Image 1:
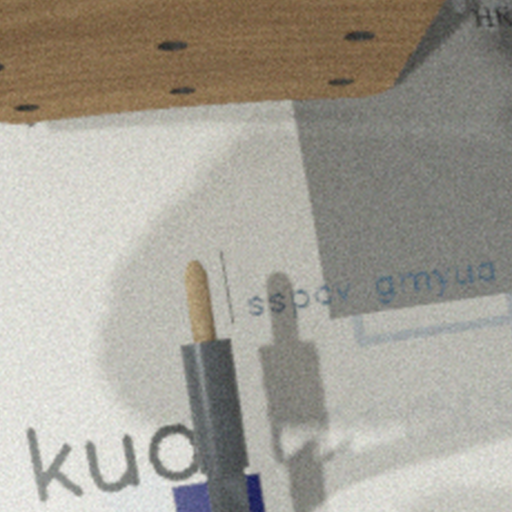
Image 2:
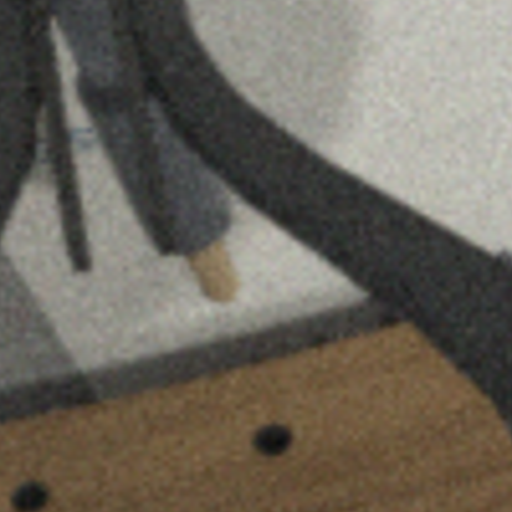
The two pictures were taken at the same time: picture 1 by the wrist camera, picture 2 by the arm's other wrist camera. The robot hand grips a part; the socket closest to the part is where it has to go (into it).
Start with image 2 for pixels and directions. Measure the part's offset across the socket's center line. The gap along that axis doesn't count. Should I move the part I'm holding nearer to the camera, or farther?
I should move it farther.
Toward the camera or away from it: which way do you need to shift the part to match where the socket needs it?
Away
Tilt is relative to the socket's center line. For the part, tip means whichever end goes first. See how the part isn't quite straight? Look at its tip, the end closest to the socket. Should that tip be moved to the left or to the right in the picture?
Left
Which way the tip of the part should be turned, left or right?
It should be turned to the left.
